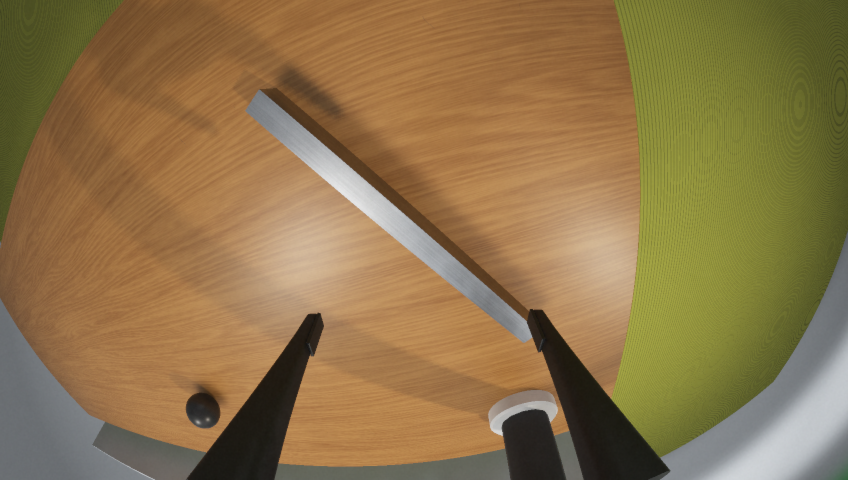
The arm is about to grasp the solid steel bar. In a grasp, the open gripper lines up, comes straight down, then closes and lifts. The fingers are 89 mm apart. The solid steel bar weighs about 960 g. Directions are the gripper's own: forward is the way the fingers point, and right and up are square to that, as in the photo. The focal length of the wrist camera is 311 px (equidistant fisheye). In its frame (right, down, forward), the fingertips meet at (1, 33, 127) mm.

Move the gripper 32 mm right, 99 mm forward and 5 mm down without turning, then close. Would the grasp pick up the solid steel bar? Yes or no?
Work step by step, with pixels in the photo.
Open fingertips: (406, 228) and (529, 226)
Their height above the table: 12 mm
Way in: a finger hits the solid steel bar at (405, 242).
Answer: No

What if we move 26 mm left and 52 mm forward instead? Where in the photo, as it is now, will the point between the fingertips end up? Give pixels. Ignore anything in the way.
(378, 256)

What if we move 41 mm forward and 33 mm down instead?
(425, 313)

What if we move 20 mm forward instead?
(424, 291)

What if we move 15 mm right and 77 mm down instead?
(452, 412)

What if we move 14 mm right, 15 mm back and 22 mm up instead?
(464, 300)

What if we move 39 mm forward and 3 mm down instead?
(424, 273)

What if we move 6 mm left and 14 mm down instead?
(411, 343)

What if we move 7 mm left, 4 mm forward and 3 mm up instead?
(409, 309)
